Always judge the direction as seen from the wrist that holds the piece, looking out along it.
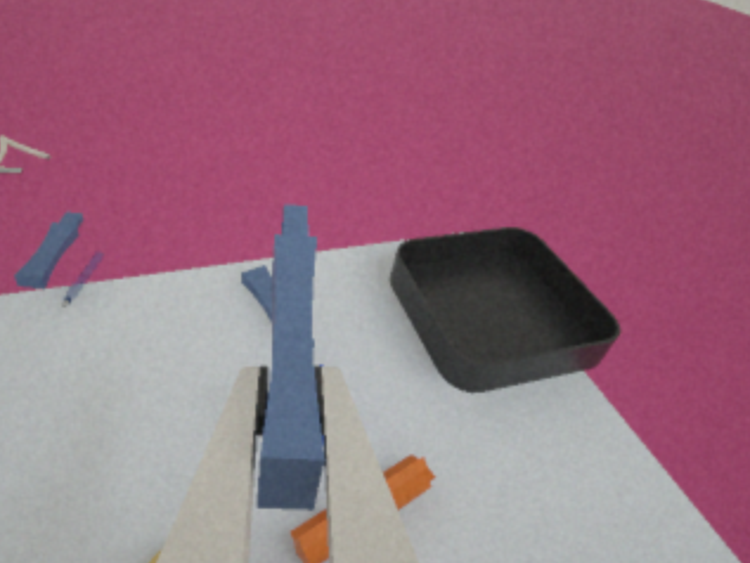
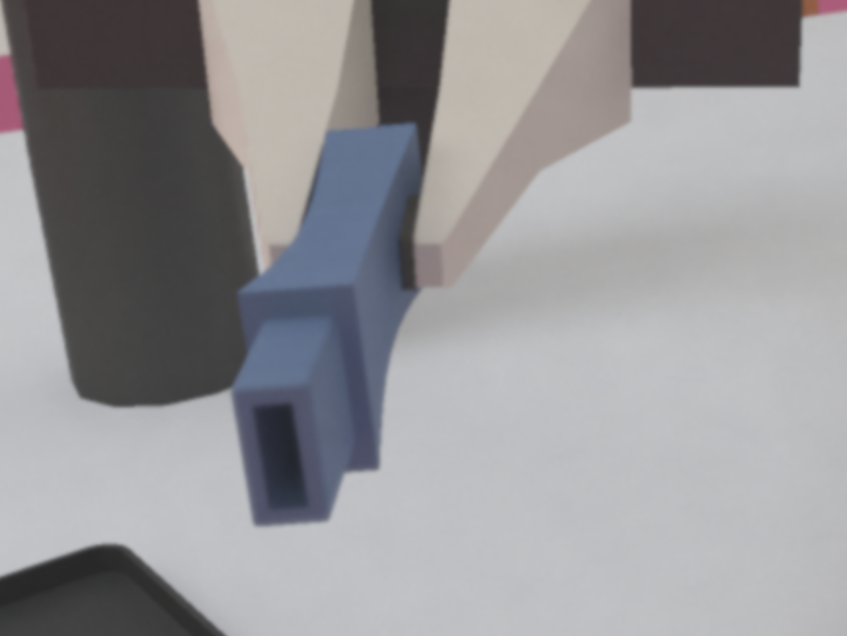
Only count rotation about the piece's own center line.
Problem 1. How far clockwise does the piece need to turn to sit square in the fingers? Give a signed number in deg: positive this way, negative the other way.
-4
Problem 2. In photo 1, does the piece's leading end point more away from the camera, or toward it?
away
